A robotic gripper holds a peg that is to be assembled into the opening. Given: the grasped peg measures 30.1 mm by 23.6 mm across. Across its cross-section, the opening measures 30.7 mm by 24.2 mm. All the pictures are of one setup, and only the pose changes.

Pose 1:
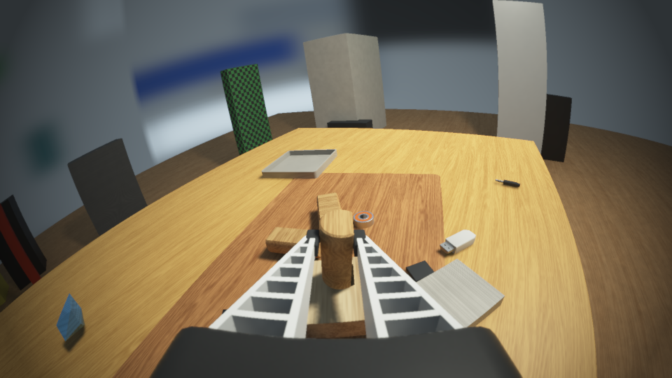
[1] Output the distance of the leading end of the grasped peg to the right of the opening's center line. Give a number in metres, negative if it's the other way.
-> -0.0035
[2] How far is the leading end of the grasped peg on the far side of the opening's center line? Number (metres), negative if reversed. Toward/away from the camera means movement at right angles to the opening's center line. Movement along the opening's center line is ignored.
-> -0.0028
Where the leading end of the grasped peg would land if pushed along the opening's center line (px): (340, 278)
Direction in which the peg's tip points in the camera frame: [0.00, 0.84, 0.54]

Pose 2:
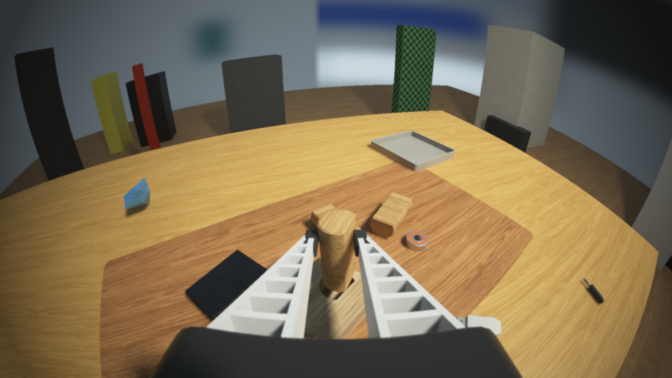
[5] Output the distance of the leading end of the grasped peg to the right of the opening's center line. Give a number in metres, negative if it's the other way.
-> 0.0028
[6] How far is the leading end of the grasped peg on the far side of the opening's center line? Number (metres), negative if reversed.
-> 0.0041
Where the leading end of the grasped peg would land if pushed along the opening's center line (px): (340, 281)
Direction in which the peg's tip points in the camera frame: [0.04, 0.88, 0.47]

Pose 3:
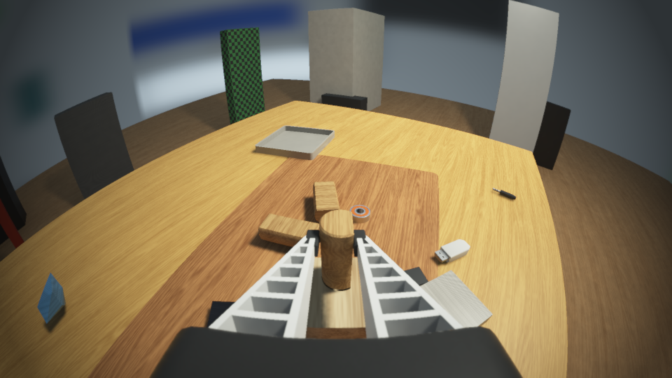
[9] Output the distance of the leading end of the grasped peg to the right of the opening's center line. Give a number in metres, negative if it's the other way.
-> 0.0000
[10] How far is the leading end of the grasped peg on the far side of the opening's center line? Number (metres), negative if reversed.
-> 0.0000
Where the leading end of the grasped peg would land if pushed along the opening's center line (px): (339, 276)
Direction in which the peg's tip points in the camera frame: [0.00, 0.84, 0.54]
